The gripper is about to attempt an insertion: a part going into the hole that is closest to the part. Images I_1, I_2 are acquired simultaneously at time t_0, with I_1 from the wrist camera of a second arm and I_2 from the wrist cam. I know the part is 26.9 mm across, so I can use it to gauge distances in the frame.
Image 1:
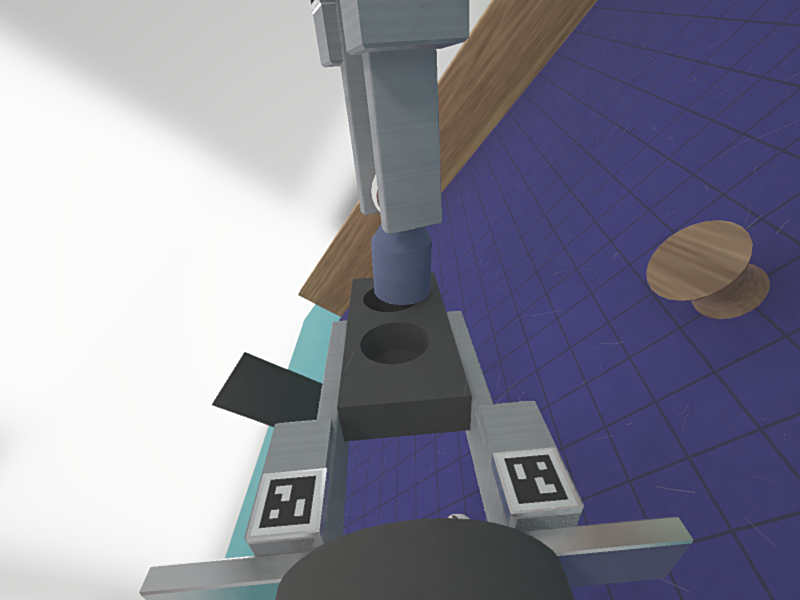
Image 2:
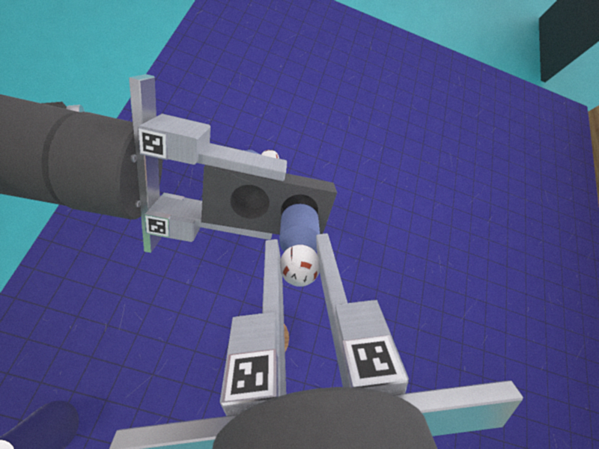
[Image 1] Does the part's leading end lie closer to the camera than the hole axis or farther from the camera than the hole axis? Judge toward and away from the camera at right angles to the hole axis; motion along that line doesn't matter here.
Farther
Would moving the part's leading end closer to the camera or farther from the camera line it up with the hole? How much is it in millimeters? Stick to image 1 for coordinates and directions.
Closer, 1.4 mm
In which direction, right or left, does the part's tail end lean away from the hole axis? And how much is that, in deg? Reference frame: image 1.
Right, 3°
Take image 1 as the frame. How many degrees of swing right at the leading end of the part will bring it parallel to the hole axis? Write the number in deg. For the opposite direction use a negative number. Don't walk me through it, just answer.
+3
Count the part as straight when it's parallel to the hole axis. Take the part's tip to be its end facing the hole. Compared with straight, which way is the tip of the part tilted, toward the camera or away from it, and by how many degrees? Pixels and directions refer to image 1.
Away from the camera, 2°
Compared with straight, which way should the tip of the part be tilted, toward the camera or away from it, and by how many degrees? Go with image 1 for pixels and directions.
Toward the camera, 2°
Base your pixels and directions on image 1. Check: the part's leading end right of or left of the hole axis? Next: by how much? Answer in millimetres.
Right, 5.5 mm
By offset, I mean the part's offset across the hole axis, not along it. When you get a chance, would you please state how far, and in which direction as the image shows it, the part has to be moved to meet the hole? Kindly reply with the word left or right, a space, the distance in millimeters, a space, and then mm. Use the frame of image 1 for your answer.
left 5.5 mm
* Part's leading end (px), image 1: x=402, y=290
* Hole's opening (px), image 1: x=391, y=296
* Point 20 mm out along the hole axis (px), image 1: x=387, y=258
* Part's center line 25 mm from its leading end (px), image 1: x=401, y=242
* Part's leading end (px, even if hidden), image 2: x=299, y=219
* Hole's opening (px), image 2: x=299, y=211
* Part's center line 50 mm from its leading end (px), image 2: x=300, y=268
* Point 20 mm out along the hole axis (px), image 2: x=301, y=226
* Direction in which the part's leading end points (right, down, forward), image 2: [0.00, -0.58, 0.81]
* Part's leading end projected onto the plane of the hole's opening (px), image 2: x=299, y=217
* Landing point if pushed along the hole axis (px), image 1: x=402, y=294
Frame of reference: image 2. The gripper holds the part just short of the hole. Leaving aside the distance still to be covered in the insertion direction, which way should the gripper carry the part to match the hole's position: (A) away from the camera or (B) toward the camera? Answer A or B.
B
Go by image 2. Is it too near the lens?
No
